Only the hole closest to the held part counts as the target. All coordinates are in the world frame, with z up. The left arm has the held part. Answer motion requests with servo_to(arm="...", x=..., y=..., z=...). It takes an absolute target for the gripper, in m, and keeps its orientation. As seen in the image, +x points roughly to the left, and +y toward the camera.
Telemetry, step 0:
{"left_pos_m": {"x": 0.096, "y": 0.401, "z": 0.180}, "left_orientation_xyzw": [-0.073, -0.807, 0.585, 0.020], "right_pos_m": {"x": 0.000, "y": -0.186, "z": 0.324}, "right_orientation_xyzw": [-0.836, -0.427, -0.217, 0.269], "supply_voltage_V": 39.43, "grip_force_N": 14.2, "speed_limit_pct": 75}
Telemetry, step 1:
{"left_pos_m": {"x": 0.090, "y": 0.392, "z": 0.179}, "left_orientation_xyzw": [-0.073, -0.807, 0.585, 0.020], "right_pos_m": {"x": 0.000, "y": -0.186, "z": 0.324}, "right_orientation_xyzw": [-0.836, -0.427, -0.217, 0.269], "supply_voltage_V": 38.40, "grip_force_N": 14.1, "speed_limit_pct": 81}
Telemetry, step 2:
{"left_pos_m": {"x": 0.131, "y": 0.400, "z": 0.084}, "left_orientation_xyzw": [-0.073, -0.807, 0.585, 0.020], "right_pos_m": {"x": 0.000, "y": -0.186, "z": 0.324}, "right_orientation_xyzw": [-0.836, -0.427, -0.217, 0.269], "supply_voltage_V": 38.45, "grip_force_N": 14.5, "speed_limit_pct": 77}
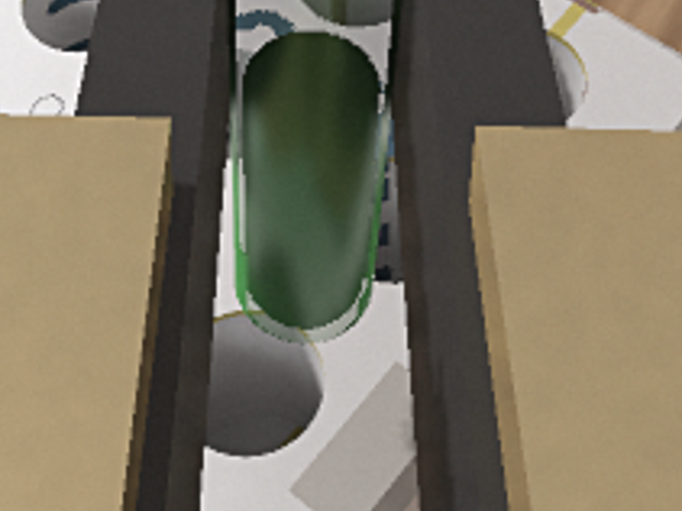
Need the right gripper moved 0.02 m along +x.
servo_to(arm="right", x=0.020, y=-0.186, z=0.324)
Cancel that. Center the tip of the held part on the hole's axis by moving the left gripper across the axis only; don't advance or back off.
servo_to(arm="left", x=0.136, y=0.402, z=0.084)
